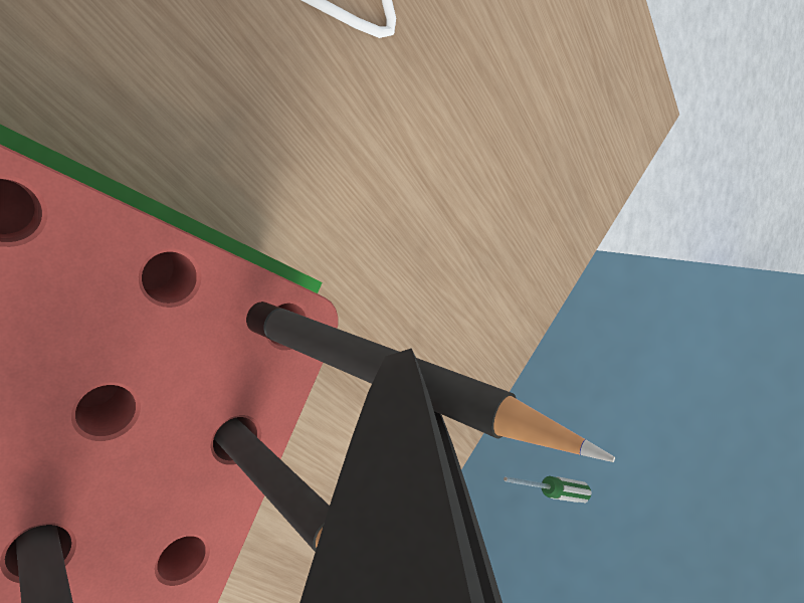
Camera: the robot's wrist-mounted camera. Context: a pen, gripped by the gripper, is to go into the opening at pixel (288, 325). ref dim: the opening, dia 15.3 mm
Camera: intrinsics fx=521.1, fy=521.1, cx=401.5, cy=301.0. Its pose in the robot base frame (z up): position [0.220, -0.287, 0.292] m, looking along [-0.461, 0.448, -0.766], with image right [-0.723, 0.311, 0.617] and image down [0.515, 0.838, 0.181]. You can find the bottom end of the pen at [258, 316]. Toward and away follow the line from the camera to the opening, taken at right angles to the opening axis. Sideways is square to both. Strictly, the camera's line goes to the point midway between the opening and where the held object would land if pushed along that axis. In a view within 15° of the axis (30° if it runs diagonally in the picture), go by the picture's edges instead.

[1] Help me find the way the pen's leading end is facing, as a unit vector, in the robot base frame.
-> [0.15, -0.14, -0.98]
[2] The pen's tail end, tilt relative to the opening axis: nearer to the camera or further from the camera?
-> Further
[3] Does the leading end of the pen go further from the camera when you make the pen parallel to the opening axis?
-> Yes
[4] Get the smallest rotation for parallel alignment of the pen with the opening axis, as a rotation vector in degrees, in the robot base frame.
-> [8, 9, 0]
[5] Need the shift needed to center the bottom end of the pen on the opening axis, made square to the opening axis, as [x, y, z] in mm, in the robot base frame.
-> [-9.8, 12.0, 0.0]
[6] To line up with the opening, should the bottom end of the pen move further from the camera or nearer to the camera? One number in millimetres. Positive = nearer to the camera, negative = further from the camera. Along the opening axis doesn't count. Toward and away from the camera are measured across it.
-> -15.4
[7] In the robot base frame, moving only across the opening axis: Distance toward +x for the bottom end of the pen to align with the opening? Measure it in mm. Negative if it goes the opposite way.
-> -9.8
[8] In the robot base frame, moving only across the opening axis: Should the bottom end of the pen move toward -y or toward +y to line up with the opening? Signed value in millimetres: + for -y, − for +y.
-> -12.0
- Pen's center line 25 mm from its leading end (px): [310, 337]
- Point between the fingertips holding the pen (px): [411, 374]
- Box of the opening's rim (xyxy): [267, 303, 308, 347]
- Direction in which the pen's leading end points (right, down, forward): [-0.76, -0.22, 0.62]
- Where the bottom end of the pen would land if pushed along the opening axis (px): [248, 311]
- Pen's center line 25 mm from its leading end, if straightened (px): [295, 334]
